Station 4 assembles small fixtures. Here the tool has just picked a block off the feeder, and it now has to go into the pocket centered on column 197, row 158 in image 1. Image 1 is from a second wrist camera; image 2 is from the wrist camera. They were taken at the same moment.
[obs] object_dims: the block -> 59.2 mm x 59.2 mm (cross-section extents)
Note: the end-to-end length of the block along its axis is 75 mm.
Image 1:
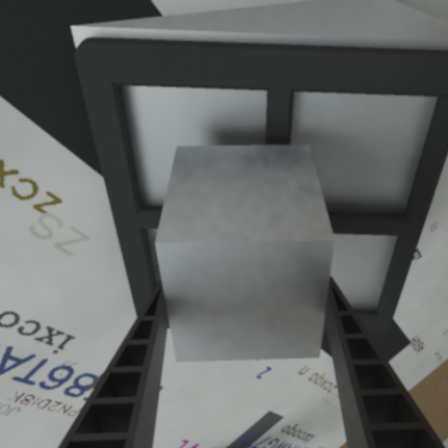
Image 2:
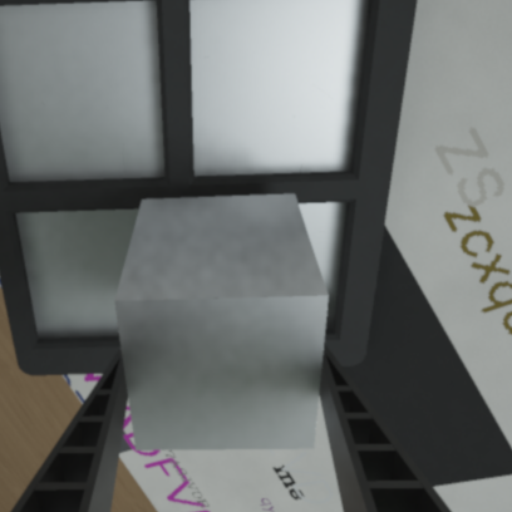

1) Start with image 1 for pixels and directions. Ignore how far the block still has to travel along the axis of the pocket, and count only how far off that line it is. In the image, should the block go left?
Yes
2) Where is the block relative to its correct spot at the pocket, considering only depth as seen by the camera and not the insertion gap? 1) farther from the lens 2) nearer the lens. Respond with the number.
1
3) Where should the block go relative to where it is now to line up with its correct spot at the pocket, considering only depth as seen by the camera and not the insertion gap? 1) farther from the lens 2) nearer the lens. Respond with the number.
2
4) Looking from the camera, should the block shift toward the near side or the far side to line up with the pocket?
Near side
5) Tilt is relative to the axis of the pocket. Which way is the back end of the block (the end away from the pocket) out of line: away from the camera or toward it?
Toward it
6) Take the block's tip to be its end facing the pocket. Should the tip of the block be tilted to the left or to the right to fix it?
The tip should be tilted to the right.
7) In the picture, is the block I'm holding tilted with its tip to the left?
Yes
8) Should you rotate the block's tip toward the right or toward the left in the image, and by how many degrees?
Toward the right, 2°
